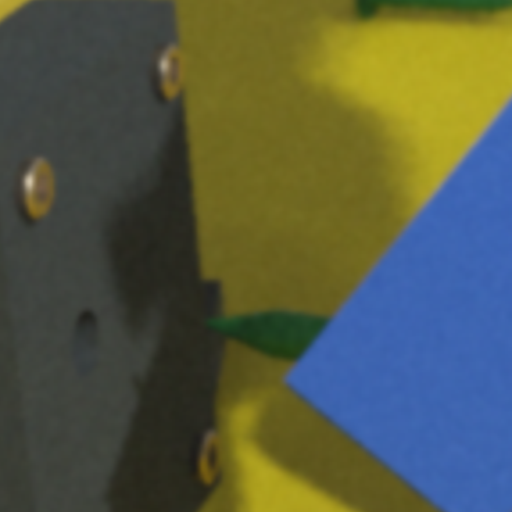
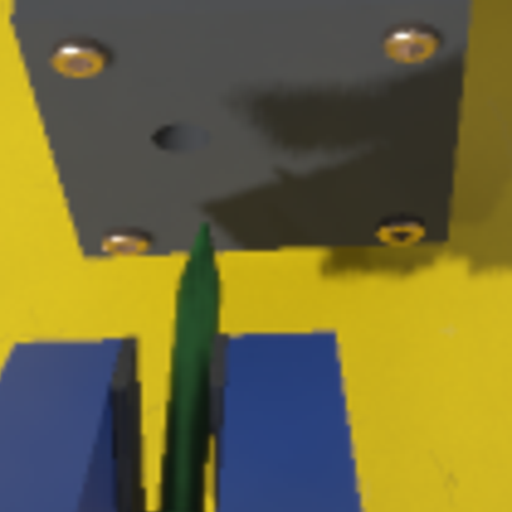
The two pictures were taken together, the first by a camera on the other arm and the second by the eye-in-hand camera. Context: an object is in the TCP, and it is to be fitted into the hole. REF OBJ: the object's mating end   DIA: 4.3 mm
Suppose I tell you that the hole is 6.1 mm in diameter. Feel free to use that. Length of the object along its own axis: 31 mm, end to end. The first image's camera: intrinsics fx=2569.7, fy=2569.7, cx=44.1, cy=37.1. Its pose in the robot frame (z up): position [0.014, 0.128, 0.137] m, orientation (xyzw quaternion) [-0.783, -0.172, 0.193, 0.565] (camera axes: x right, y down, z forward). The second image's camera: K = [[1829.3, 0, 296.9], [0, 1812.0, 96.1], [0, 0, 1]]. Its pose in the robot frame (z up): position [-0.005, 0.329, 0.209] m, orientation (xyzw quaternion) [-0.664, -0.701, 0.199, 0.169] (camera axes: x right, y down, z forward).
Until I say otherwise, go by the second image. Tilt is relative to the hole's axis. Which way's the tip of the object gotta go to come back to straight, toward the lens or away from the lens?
Away
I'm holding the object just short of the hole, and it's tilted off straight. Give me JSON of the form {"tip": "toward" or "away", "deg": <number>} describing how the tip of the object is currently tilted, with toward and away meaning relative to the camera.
{"tip": "toward", "deg": 2.5}
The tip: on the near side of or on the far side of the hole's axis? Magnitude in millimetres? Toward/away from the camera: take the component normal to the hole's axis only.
near side, 2 mm
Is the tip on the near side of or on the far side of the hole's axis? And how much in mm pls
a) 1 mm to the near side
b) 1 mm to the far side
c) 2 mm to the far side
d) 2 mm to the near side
d
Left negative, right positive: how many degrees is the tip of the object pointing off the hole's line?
4.9°
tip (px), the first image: (207, 323)
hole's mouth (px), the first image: (85, 343)
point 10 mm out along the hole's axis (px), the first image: (191, 352)
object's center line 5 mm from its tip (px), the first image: (259, 331)
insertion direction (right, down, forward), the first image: [-0.91, -0.02, 0.41]
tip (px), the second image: (204, 224)
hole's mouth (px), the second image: (181, 138)
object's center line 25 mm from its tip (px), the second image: (184, 472)
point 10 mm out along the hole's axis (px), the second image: (182, 225)
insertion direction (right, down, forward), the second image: [-0.04, -0.86, 0.50]
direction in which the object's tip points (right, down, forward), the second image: [0.05, -0.88, 0.47]
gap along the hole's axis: 11 mm
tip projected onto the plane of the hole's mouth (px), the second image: (203, 128)
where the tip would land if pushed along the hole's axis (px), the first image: (93, 315)
